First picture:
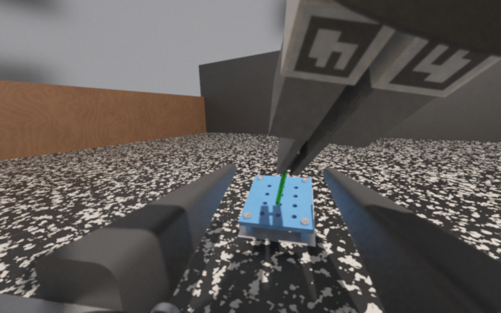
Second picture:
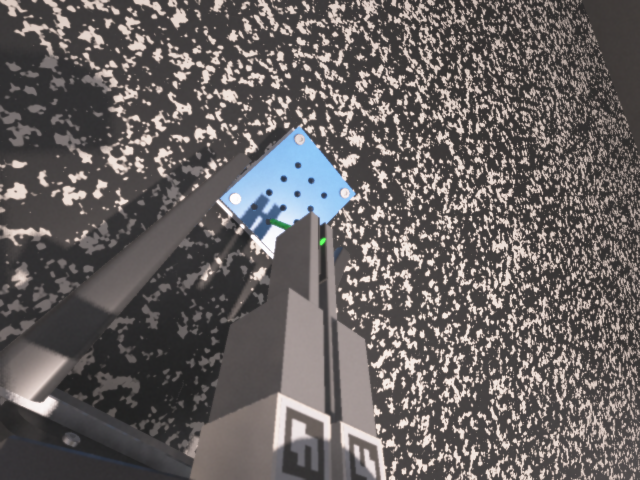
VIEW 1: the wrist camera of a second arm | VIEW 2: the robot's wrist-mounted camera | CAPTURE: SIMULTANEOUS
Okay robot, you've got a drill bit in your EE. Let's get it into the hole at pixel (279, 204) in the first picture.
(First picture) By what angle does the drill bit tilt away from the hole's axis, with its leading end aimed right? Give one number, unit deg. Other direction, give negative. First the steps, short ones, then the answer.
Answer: Leading end at (277, 204)
20 mm back along its center line: (282, 180)
If it were straight, that would be at (276, 180)
The difference has a component of 6.3 px right
At about 1.54 px/mm, that's 6.3 / 1.54 = 4.1 mm
Its rear end leans asin(4.1 / 20) = 12° that way, so its leading end points left
Answer: -12
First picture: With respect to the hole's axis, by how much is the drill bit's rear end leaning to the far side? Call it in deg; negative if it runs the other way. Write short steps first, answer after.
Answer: Leading end at (277, 204)
20 mm back along its center line: (282, 180)
If it were straight, that would be at (276, 180)
The difference has a component of 0.1 px to the near side
At about 0.87 px/mm, that's 0.1 / 0.87 = 0.1 mm
Its rear end leans asin(0.1 / 20) = 0° that way
Answer: 0
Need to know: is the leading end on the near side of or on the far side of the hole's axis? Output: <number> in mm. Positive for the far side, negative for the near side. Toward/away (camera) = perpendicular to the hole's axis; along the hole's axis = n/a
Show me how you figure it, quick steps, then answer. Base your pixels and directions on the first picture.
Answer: The first picture: leading end at (277, 204), hole at (279, 204)
The second picture: leading end at (272, 221), hole at (283, 207)
Let g be the gap along the axis, d the offset away from the first picture's camera, and s the offset to the right in the first picture
s ≈ -1.5 mm
In the first picture it looks 0.2 mm out along the axis: 0.76 g + 0.65 d = 0.2
In the second picture it looks 6.7 mm across the axis (down is positive): -0.7 d + 0.71 s = 6.7
Solving: g = 9.8 mm, d = -11.1 mm
Answer: -11.1
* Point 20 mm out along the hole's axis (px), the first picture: (278, 182)
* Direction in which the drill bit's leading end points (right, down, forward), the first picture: [-0.12, 0.87, 0.48]
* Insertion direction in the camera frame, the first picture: [0.09, 0.88, 0.46]
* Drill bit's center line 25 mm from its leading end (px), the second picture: (291, 229)
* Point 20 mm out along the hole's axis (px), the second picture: (292, 206)
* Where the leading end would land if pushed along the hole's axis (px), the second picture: (269, 221)
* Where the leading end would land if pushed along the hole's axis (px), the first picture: (277, 214)
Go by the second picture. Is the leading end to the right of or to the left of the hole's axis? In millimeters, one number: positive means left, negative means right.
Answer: 8.2
